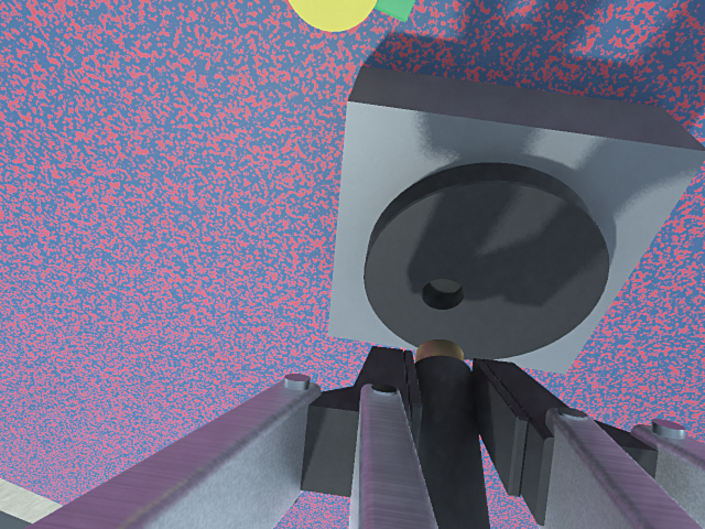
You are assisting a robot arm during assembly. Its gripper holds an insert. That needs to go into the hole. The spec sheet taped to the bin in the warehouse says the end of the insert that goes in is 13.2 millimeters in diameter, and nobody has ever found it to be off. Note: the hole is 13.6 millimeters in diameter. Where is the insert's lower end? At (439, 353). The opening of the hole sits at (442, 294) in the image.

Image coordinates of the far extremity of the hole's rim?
(442, 309)

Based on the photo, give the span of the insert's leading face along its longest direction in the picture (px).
45 px

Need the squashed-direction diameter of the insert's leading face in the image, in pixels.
28 px

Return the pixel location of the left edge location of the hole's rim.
(421, 295)

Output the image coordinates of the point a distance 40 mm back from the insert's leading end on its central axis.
(447, 503)

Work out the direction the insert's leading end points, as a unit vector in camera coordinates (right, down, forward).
[0.10, -0.66, 0.75]

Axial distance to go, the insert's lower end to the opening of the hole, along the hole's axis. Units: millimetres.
24 mm

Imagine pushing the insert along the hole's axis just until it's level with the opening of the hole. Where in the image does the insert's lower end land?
(437, 295)

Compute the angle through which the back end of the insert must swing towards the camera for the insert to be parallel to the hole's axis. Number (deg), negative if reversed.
2

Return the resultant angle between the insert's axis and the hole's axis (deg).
3°
